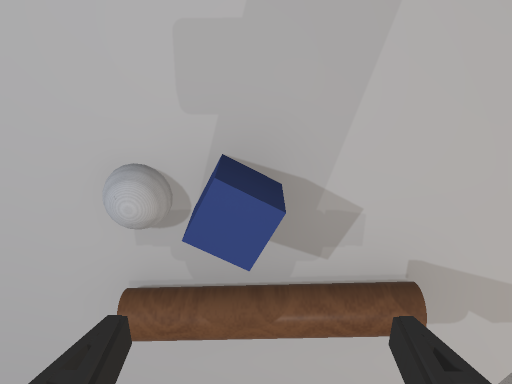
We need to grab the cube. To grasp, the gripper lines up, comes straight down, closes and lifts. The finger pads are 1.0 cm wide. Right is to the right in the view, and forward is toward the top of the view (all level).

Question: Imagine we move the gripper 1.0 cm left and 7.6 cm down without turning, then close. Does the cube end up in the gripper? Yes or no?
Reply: Yes

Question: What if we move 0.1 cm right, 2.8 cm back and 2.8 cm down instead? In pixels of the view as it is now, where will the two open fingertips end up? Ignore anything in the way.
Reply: [166, 334] and [360, 334]

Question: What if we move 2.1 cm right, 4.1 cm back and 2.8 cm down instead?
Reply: [218, 360] and [405, 361]

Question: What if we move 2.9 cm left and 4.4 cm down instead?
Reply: [93, 248] and [281, 248]

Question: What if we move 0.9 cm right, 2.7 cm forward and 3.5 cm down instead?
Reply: [177, 195] and [393, 195]

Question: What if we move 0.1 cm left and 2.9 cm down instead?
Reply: [152, 270] and [360, 271]

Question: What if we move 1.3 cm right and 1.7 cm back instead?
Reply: [179, 372] and [425, 373]

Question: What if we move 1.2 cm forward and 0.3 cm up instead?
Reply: [120, 303] and [400, 304]

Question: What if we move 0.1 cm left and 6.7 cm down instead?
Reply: [176, 221] and [340, 221]
